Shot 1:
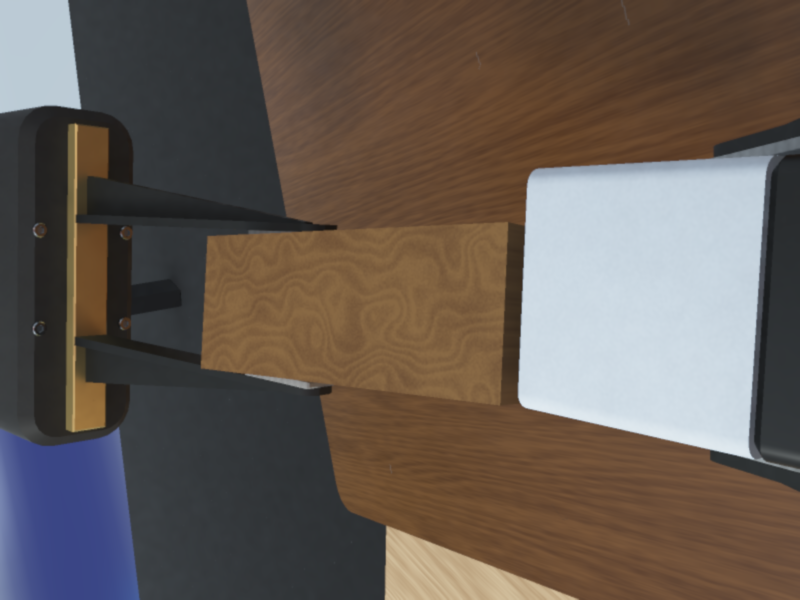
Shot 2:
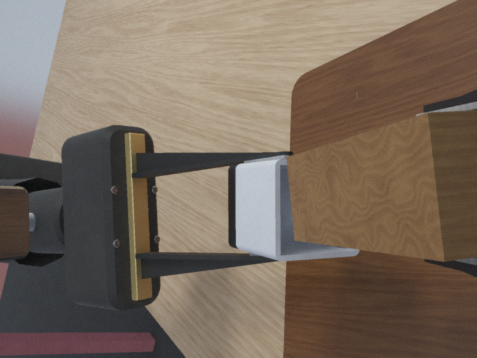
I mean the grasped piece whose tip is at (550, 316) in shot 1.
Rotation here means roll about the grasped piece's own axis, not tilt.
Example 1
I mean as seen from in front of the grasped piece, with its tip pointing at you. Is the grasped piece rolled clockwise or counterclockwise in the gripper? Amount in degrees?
Clockwise, 5°

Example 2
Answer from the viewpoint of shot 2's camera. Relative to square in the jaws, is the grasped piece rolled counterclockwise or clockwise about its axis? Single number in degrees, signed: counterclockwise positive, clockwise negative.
5
